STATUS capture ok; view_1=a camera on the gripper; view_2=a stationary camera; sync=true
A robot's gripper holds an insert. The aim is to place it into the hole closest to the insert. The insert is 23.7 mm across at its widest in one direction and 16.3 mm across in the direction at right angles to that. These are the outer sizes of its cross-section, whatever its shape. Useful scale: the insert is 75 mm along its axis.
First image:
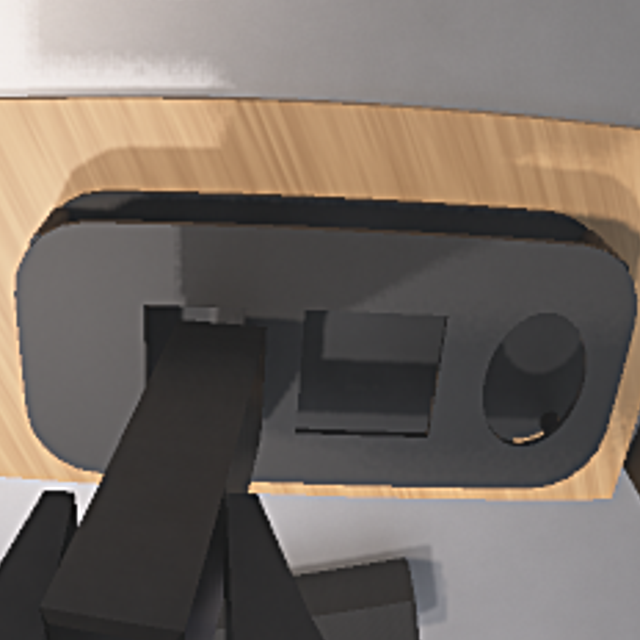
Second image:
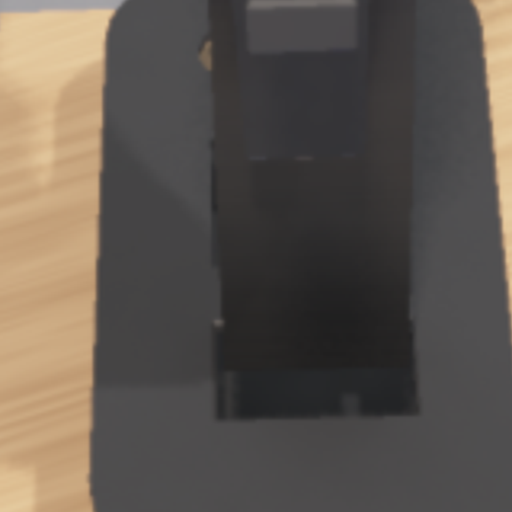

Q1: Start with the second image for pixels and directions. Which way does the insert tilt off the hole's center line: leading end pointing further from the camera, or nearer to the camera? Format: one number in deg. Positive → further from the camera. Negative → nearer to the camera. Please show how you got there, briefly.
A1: If it were straight, the insert would be seen about 47° from end-on
It's seen about 41° from end-on
Its tail end leans 47 - 41 = 6° nearer to the camera, so its leading end points further from the camera
Answer: +6

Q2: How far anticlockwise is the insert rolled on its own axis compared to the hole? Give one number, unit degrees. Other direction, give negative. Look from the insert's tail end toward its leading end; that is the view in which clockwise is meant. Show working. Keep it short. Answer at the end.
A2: Across its leading end, its midline runs from x=232, y=329 to x=396, y=325
Matched to the hole, that would run from x=232, y=329 to x=396, y=325
So it's rolled about 0°
Answer: 0

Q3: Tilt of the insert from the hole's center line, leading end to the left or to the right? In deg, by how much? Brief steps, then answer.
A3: Leading end at x=314, y=327
30 mm back along its center line: x=312, y=168
If it were straight, that would be at x=310, y=149
The difference has a component of 1.8 px to the right
At about 8.08 px/mm, that's 1.8 / 8.08 = 0.2 mm
Its tail end leans asin(0.2 / 30) = 0° that way
Answer: 0°

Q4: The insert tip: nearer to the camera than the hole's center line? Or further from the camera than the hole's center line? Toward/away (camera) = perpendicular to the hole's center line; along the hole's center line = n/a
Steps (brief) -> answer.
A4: The second image: leading end at x=314, y=327, hole at x=314, y=366
The first image: leading end at x=221, y=376, hole at x=194, y=369
Let g be the gap along the axis, d the offset away from the second image's camera, and s the offset to the right in the second image
s ≈ 0.1 mm
In the second image it looks 5.1 mm out along the axis: 0.73 g + 0.68 d = 5.1
In the first image it looks 5.3 mm across the axis (right is positive): 0.99 d + 0.13 s = 5.3
Solving: g = 2.0 mm, d = 5.3 mm
Answer: further

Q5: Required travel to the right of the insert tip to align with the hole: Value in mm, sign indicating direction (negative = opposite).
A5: -0.1

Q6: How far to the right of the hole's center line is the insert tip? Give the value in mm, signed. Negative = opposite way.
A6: +0.1
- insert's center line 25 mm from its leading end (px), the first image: x=196, y=452
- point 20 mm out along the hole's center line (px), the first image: x=185, y=427
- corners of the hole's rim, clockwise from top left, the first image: x=145, y=306, x=244, y=310, x=240, y=428, x=148, y=423
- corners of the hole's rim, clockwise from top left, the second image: x=215, y=322, x=411, y=316, x=417, y=413, x=215, y=418
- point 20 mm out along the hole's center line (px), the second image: x=311, y=250
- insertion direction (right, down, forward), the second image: [0.07, 0.76, 0.65]
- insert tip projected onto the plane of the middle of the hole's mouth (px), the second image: x=315, y=338
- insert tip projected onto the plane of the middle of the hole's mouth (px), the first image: x=222, y=371
